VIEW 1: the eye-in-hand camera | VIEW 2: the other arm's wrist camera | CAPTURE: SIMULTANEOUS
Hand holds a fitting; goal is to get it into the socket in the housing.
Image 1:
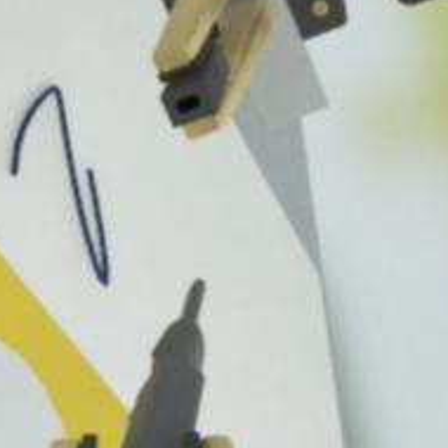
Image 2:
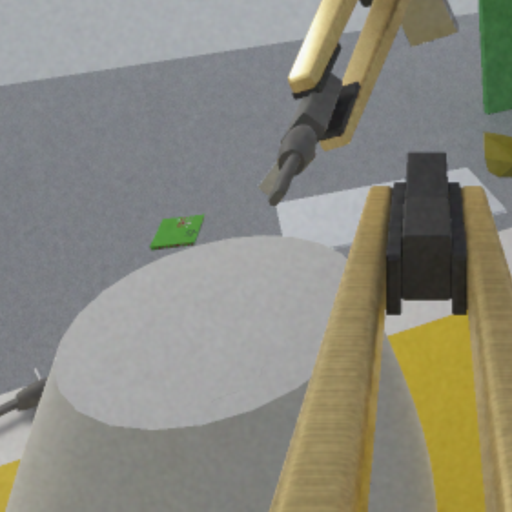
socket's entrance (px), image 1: (188, 104)
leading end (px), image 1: (197, 285)
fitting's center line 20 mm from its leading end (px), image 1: (180, 351)
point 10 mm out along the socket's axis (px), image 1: (179, 122)
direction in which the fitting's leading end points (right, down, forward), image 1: [0.20, -0.24, 0.95]
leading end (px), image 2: (276, 198)
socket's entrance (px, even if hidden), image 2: (426, 177)
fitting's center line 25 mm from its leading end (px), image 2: (299, 144)
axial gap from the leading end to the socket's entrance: 11 mm
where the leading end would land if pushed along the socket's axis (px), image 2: (262, 228)
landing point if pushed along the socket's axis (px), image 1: (205, 257)
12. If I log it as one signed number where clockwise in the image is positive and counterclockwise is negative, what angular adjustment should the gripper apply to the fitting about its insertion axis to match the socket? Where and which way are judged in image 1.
37°
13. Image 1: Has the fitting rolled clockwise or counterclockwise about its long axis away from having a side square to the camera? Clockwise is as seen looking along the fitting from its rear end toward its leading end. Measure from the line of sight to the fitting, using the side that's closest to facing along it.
clockwise
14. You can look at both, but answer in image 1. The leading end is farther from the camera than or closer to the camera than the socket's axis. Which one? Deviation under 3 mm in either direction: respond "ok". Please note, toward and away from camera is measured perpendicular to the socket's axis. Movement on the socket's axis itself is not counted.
farther
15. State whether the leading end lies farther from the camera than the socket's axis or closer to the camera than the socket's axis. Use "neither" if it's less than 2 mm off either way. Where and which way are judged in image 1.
farther
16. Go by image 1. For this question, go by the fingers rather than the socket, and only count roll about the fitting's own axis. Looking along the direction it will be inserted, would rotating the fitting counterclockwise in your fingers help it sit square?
Yes
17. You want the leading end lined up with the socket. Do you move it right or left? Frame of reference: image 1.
left
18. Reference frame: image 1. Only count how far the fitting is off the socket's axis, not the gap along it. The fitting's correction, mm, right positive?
-12 mm
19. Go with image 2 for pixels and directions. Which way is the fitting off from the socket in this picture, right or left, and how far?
Left, 26 mm
